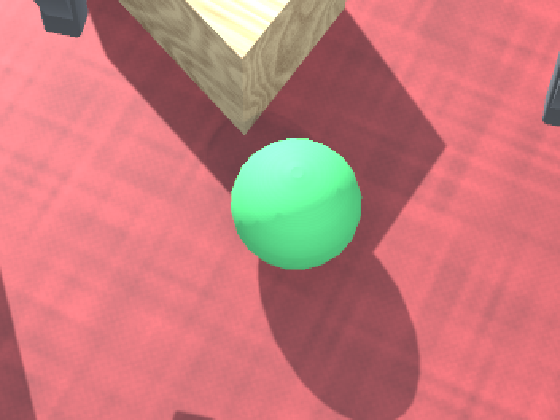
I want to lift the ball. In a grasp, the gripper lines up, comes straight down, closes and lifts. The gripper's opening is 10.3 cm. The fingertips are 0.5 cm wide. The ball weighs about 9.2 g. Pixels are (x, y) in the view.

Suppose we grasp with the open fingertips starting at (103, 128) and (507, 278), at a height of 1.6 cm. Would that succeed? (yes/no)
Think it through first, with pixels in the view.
Way in: clear.
The fingers overlap it by 1.4 cm from their tips.
Width at the pads: 2.9 cm
Once gripped, the pads press on it about 10° from head-on.
Weight: about 9.2 g
Center of mass: (296, 203), 0.1 cm horizontally from the middle of where it's gripped
The pads can hold that.
Answer: yes
